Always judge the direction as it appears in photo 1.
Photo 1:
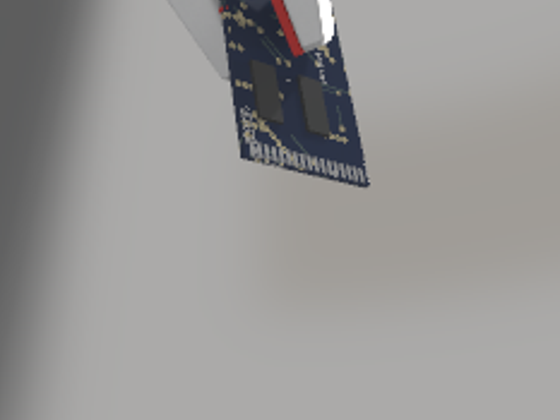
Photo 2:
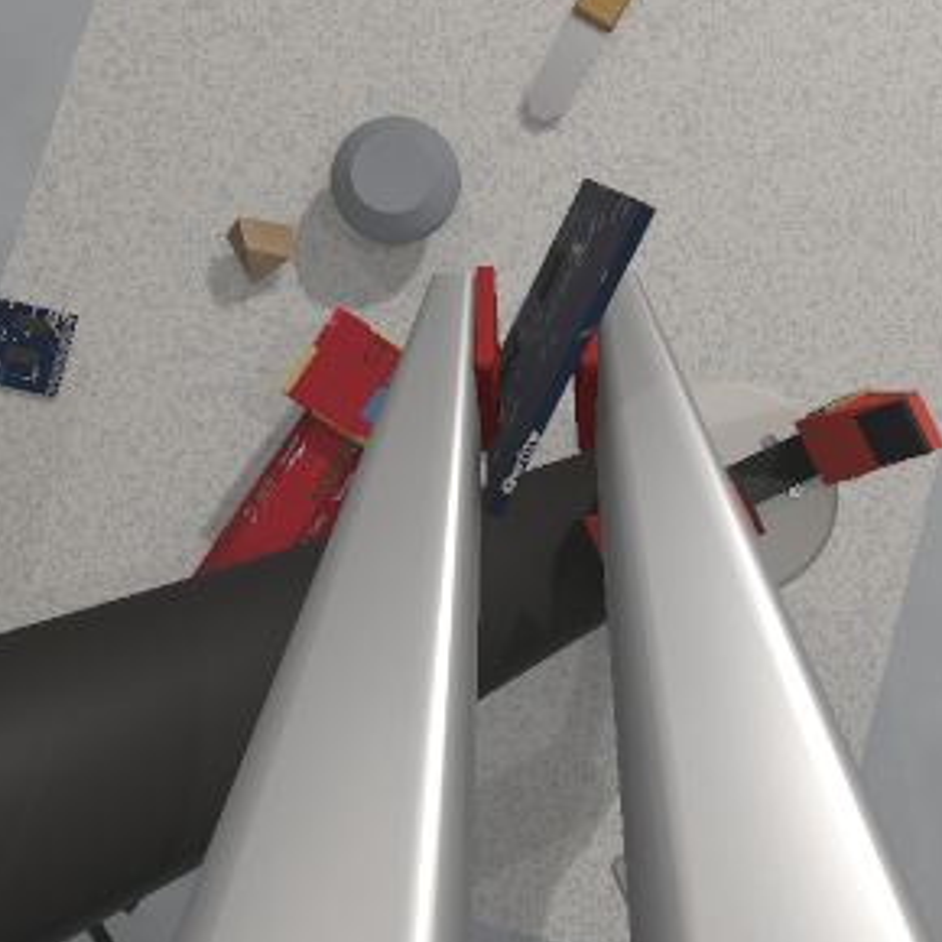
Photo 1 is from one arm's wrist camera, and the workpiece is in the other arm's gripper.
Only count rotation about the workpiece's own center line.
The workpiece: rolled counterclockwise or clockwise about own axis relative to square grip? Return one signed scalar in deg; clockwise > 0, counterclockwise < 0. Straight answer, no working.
-28
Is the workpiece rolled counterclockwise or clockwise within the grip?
Counterclockwise
